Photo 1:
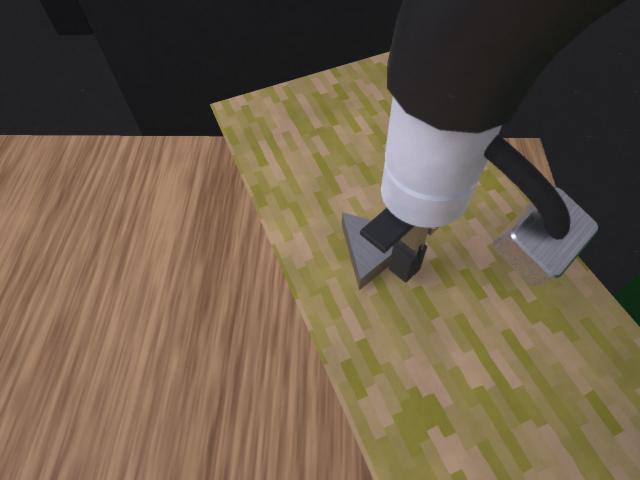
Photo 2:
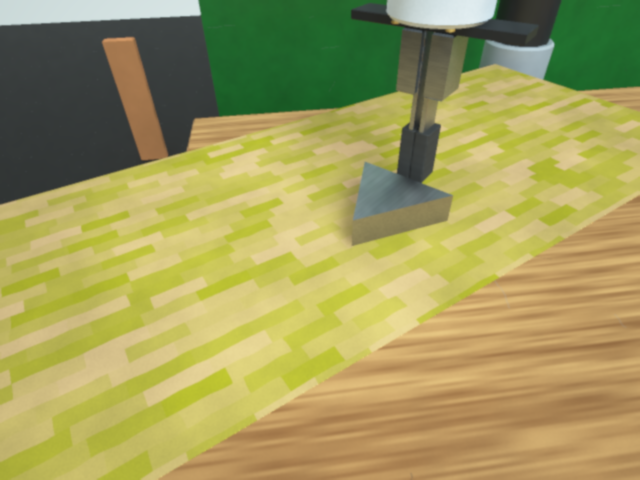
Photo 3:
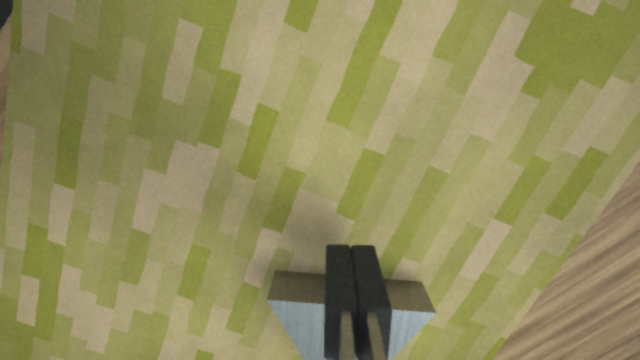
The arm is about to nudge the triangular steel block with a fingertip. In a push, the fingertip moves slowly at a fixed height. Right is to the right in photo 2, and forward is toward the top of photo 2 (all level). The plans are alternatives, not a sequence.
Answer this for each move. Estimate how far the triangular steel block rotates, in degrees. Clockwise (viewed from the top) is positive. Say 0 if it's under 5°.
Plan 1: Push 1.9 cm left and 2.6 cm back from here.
0
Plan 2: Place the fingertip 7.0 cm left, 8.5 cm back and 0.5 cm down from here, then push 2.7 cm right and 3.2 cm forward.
0
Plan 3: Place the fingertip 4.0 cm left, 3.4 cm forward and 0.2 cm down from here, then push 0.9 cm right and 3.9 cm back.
-21
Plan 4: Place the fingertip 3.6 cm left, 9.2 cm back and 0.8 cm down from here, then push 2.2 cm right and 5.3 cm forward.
-11
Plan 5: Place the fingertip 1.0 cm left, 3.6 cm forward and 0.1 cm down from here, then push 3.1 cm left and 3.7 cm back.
-24
